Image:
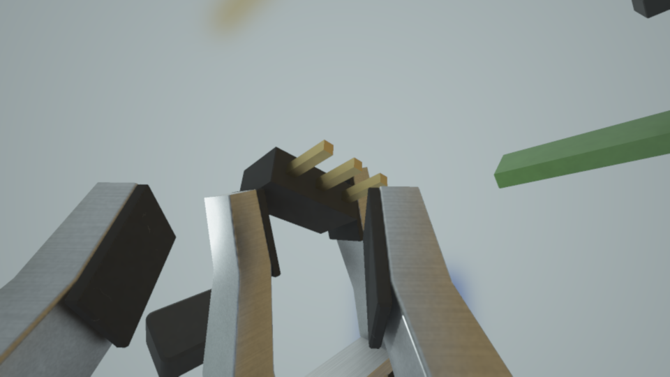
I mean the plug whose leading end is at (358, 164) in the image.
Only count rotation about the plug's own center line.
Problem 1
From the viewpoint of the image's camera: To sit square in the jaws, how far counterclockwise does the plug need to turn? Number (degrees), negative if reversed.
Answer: +31.4
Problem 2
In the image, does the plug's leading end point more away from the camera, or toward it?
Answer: toward
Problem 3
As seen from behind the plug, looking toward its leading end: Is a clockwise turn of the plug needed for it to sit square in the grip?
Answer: yes
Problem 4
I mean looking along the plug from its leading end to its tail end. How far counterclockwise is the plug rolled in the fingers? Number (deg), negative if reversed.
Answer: -31.4
